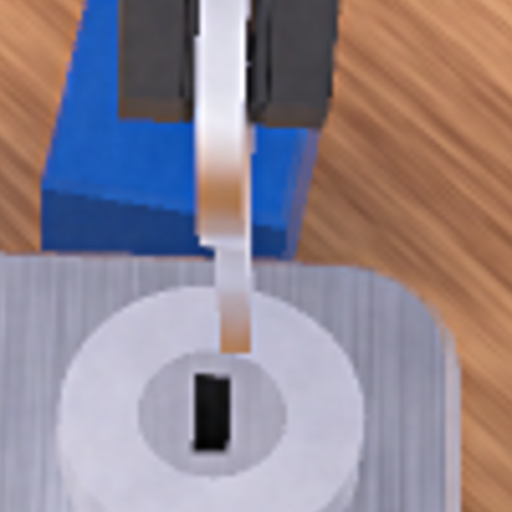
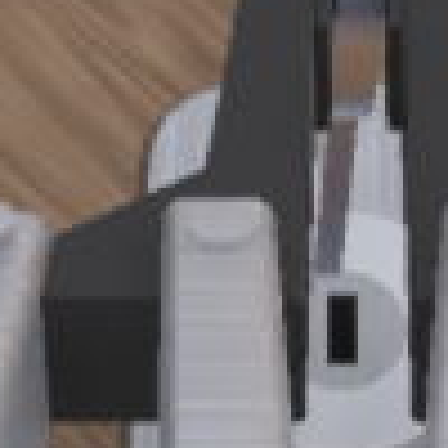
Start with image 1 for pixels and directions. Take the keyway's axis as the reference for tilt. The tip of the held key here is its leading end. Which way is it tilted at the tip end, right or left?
right
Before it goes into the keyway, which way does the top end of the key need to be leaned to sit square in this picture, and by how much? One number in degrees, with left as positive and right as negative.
-3°
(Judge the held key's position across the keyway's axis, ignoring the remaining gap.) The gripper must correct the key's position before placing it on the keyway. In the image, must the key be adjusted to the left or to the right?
To the left
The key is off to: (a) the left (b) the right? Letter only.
b
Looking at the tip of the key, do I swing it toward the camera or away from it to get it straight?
Toward
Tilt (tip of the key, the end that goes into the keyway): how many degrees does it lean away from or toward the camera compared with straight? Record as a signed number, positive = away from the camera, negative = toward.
6°
